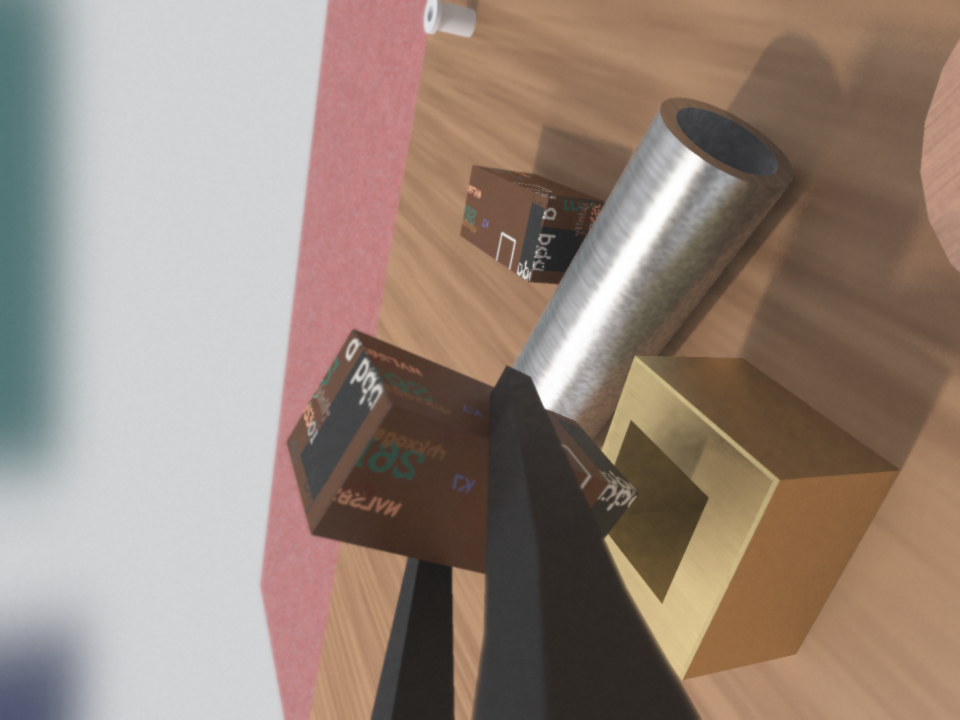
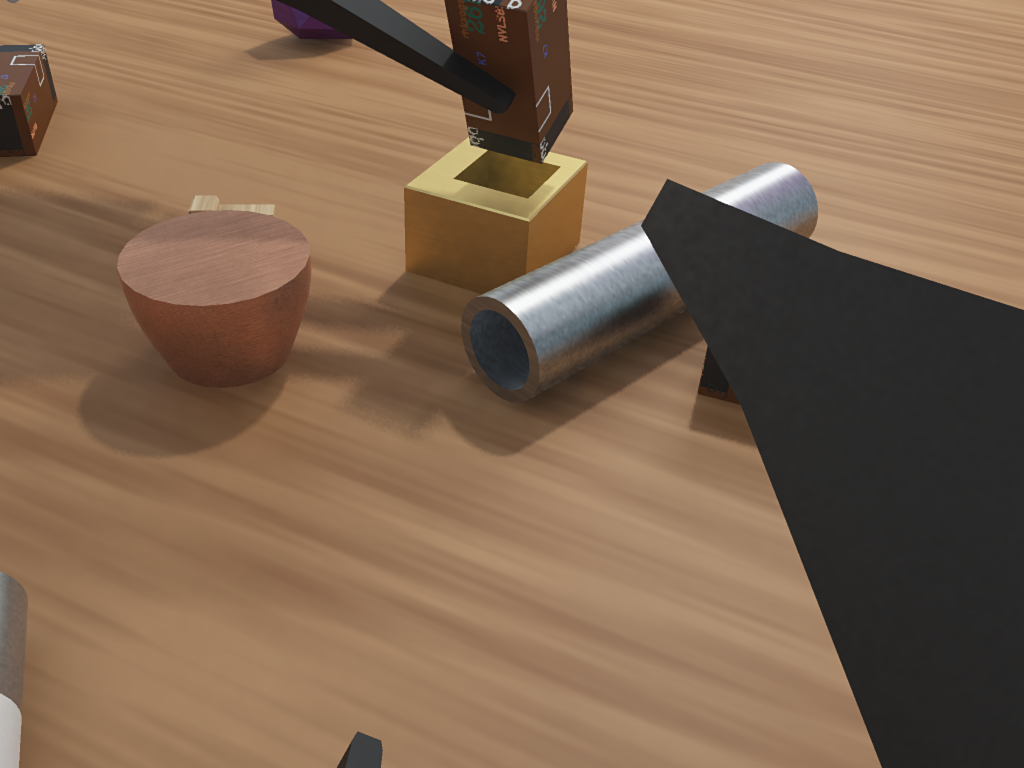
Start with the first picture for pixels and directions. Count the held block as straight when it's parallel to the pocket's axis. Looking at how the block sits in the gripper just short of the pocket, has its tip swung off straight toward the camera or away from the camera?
Its tip has swung 14° away from the camera.
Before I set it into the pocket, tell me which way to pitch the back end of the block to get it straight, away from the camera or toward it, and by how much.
Away from the camera by 14°
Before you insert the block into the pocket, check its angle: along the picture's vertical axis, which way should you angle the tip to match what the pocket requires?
Up
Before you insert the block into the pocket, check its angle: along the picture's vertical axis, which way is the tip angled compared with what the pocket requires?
Down
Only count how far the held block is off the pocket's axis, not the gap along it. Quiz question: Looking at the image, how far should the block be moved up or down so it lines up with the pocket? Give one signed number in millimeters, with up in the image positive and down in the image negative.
-2.3 mm
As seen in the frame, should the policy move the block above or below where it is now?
Below
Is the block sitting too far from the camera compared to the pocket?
Yes
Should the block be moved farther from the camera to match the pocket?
No
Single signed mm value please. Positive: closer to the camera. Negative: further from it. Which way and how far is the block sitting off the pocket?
-2.9
